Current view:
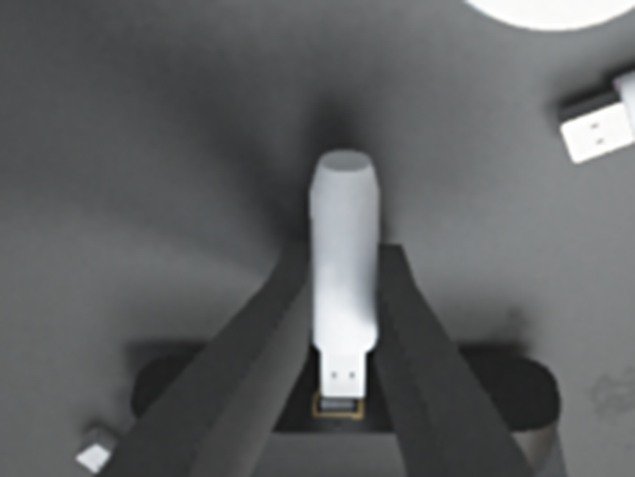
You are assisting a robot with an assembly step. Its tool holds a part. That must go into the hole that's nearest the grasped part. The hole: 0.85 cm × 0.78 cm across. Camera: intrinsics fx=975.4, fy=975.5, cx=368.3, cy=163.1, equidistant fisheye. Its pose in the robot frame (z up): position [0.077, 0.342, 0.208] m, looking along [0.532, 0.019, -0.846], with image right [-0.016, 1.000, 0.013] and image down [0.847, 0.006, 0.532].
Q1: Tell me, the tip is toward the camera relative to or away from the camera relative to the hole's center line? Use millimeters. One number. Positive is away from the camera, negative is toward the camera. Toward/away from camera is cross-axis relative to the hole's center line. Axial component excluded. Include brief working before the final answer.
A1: Tip at (343, 386), hole at (337, 400)
Gap along the axis ≈ 1.6 mm
Pushed straight in, it lands at (343, 391)
Its miss has a component of 8.8 px away from the camera
Scale that way ≈ 3.48 px/mm
Offset = 8.8 / 3.48 = 2.5 mm
Answer: 2.5

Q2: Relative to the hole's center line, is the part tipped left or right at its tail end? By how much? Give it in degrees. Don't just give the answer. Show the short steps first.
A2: Tip at (343, 386)
50 mm back along its center line: (345, 164)
If it were straight, that would be at (343, 181)
The difference has a component of 1.6 px right
At about 5.67 px/mm, that's 1.6 / 5.67 = 0.3 mm
Its tail end leans asin(0.3 / 50) = 0° that way
Answer: 0 degrees

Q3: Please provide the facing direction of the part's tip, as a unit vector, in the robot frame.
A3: [0.99, 0.00, 0.13]

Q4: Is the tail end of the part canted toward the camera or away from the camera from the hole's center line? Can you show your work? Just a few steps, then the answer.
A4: If it were straight, the part would be seen about 45° from end-on
It's seen about 52° from end-on
Its tail end leans 52 - 45 = 7° away from the camera, so its tip points toward the camera
Answer: Away

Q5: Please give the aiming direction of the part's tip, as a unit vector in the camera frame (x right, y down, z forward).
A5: [-0.02, 0.91, 0.42]

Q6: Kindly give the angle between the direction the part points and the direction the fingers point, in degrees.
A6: 79

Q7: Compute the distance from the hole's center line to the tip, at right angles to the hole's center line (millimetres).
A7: 2.8
